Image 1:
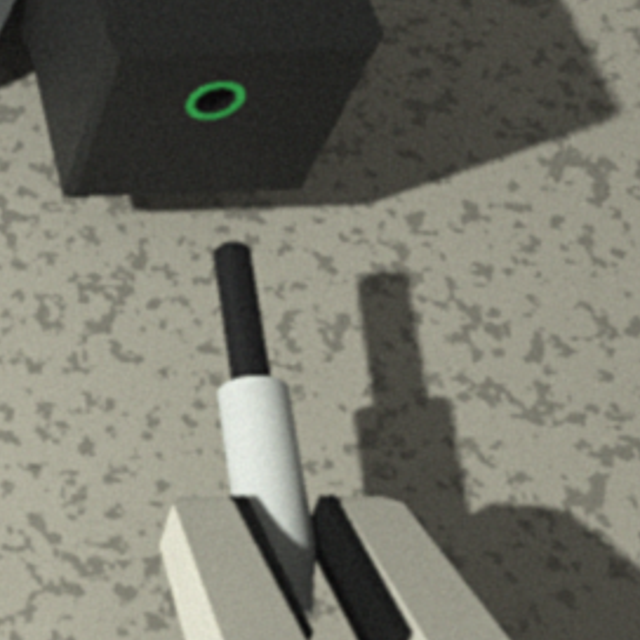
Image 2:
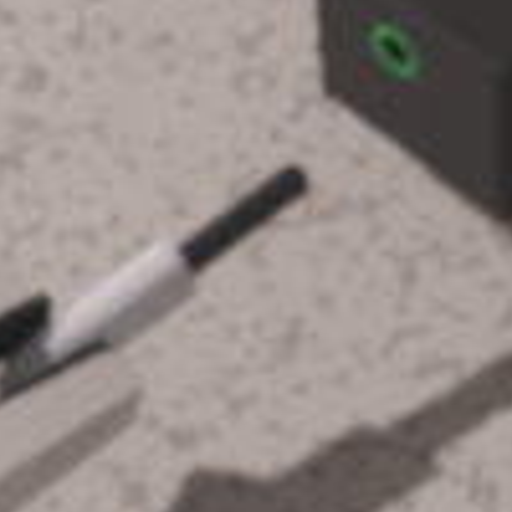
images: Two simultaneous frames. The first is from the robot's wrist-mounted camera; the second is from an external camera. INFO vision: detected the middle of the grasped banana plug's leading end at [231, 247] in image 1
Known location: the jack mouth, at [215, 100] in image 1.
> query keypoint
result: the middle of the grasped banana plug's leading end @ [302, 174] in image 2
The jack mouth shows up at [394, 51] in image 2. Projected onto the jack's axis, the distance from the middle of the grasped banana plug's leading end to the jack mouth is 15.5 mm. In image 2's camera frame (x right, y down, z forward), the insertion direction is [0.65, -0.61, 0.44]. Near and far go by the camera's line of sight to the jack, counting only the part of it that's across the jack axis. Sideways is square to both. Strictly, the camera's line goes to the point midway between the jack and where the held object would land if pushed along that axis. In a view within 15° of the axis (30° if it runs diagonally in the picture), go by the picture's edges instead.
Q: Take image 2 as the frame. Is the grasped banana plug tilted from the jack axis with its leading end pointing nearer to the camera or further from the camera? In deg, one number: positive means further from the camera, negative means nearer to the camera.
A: -6

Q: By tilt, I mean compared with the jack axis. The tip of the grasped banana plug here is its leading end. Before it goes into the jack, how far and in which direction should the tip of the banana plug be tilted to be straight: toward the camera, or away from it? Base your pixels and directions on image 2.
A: 6° away from the camera

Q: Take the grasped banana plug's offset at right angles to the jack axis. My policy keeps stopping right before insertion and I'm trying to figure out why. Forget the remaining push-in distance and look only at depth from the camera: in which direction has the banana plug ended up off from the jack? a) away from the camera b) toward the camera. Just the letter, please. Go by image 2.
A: a

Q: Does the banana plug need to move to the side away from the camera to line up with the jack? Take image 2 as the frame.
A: No

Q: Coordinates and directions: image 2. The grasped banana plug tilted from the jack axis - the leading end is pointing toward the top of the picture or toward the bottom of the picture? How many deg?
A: 3 deg down

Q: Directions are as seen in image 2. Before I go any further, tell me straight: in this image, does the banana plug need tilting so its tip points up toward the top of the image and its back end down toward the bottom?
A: Yes

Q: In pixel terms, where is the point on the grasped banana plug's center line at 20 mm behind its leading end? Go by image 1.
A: [255, 408]

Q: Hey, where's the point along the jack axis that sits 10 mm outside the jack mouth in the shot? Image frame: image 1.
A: [237, 168]

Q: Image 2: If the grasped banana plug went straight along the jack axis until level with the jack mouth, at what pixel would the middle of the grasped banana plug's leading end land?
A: [398, 93]

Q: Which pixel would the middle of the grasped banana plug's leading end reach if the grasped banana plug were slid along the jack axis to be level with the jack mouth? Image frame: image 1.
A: [199, 141]
